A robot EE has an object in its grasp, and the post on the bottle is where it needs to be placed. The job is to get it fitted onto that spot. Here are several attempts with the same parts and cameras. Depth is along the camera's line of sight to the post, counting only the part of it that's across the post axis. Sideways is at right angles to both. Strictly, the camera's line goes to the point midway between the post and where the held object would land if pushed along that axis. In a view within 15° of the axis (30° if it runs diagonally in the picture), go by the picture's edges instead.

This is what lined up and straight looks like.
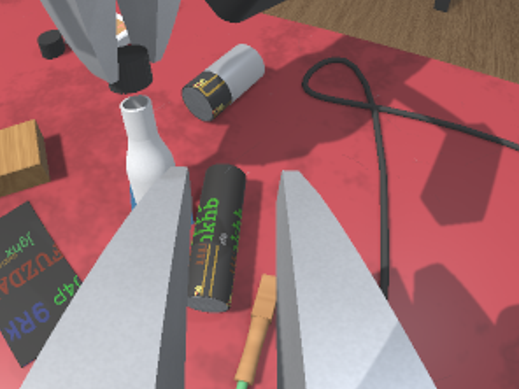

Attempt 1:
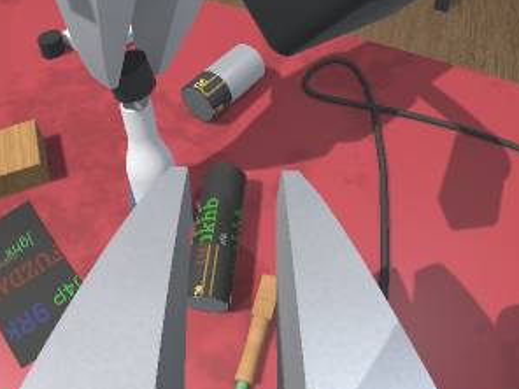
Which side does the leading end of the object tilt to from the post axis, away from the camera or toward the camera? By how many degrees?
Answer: 6 degrees away
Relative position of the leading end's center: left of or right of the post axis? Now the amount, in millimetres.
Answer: 1.3 mm right
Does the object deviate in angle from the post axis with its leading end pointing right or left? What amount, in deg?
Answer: 11 degrees right
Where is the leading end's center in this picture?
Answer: [135, 88]

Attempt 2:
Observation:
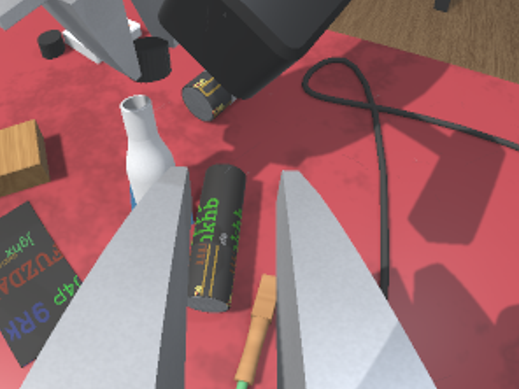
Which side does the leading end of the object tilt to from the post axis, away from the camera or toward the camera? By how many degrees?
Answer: 1 degree toward
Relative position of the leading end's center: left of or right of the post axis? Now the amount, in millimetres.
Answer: 9.1 mm right
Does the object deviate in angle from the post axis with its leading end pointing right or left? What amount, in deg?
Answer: 2 degrees left
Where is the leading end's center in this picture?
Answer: [150, 72]

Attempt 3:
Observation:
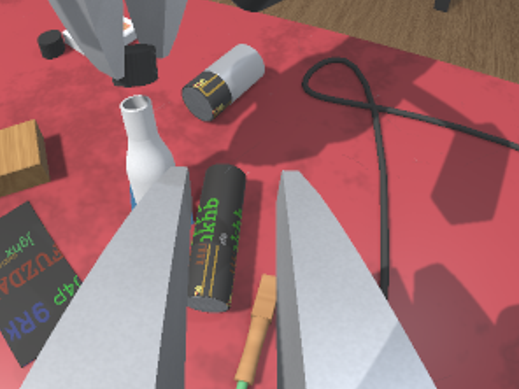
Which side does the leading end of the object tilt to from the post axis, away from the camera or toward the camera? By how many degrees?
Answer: 11 degrees toward
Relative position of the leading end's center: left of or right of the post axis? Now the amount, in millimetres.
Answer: 2.1 mm right
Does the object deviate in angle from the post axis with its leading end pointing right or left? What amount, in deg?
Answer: 5 degrees left
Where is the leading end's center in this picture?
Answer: [135, 80]

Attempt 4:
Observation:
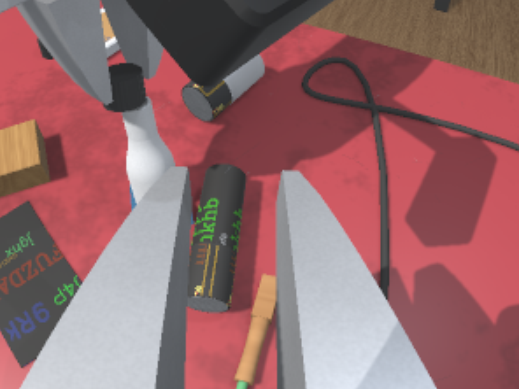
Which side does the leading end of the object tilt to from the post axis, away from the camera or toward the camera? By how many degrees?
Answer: 1 degree toward
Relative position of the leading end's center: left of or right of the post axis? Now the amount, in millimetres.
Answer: 4.5 mm left
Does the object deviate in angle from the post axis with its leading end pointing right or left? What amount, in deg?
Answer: 3 degrees left
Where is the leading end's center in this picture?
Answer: [124, 101]

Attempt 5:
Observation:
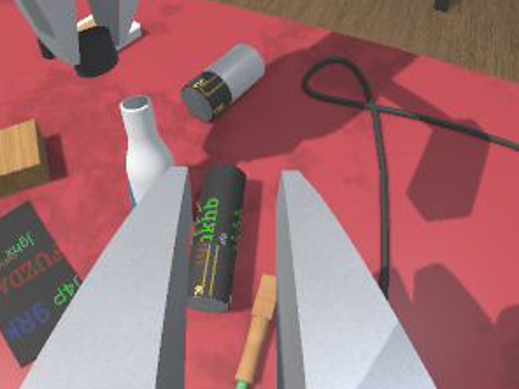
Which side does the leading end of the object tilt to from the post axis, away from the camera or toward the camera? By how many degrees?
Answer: 4 degrees away
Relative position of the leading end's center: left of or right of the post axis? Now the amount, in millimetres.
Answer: 12.6 mm left
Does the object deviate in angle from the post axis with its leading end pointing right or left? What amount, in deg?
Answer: 7 degrees right
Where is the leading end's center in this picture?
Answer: [97, 65]

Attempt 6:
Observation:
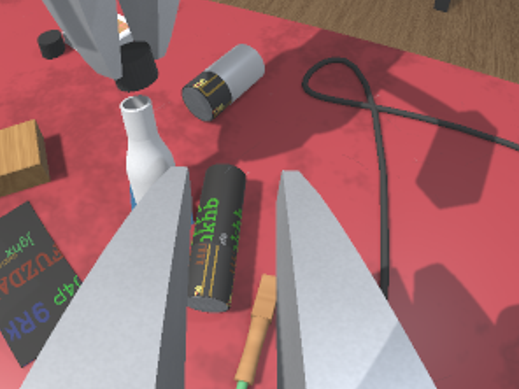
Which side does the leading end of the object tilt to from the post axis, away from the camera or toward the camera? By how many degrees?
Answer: 3 degrees away
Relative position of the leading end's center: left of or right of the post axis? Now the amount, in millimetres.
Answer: 3.2 mm right
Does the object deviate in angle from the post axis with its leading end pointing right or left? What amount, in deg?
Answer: 7 degrees right
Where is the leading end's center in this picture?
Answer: [137, 79]

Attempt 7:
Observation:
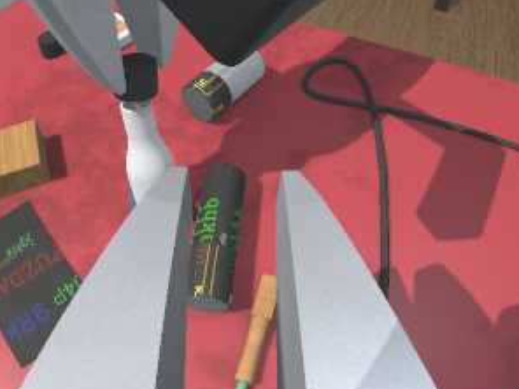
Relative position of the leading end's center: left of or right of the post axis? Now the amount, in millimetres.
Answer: 1.5 mm right
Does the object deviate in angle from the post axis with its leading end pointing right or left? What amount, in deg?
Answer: 6 degrees left
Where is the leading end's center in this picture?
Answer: [136, 91]
